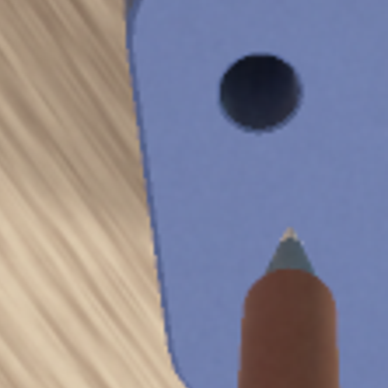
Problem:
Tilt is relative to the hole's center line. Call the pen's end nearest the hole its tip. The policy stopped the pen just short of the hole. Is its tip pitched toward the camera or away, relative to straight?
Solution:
Its tip is pitched away from the camera.

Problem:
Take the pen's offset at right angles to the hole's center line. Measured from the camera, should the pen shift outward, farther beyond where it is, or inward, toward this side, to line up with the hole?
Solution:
Inward

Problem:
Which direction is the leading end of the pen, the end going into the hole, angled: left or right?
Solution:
right

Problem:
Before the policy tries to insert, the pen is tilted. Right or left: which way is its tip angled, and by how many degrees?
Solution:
Right, 5 degrees

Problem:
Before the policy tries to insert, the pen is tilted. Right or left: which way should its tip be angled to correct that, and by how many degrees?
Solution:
Left, 5 degrees
